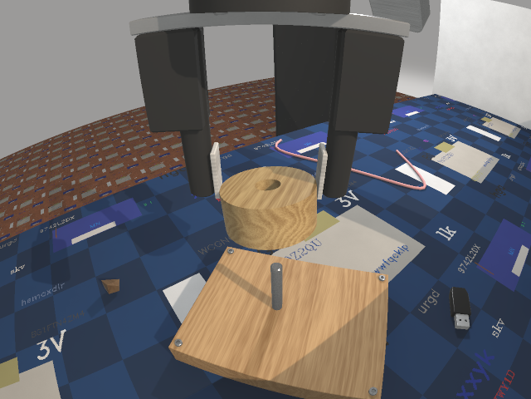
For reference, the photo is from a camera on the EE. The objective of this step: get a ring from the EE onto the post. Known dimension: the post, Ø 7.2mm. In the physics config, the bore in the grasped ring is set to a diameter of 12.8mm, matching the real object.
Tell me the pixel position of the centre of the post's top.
(276, 266)
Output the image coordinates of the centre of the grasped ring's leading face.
(271, 222)
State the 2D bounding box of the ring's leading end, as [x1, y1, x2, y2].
[226, 200, 316, 250]
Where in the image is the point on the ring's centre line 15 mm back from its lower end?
(268, 196)
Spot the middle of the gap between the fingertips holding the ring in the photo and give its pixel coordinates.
(268, 192)
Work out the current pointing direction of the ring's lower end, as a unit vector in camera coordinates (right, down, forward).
[0.09, 0.88, 0.47]
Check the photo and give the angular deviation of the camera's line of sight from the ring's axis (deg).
58
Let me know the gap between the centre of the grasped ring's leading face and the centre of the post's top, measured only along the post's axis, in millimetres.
35
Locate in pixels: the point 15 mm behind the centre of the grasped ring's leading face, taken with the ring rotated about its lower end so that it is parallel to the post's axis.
(270, 198)
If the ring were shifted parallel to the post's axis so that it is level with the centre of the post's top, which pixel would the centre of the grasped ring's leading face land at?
(272, 268)
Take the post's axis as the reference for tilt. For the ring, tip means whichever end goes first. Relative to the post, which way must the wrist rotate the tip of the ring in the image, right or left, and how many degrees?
Left, 3 degrees
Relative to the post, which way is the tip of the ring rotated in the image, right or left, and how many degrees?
Right, 3 degrees
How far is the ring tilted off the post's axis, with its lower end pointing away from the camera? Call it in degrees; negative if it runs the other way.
-6
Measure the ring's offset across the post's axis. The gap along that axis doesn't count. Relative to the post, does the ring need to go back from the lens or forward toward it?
Back from the lens, 2 mm.
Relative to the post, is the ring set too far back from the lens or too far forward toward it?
Too far forward toward the lens, 2 mm.
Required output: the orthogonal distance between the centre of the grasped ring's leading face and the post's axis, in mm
3
